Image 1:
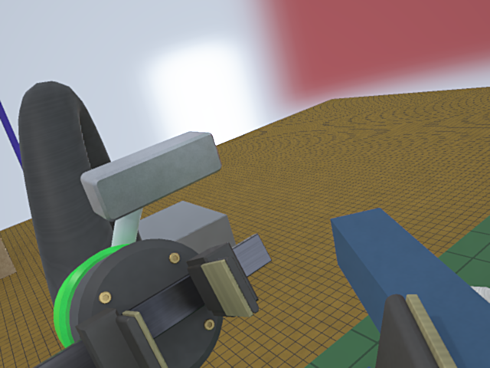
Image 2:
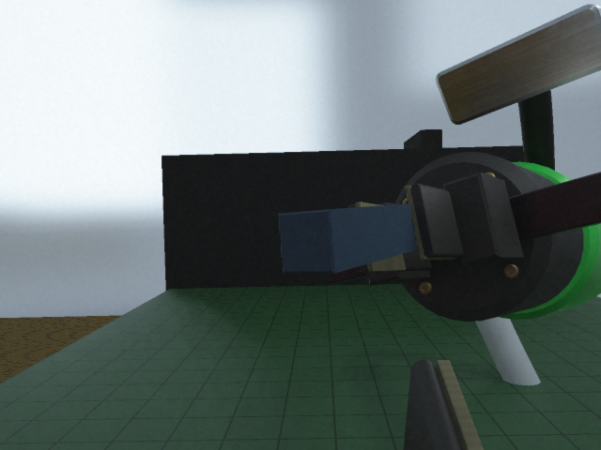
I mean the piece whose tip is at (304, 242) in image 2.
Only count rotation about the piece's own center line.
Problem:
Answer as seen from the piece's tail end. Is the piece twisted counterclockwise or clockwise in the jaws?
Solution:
Counterclockwise
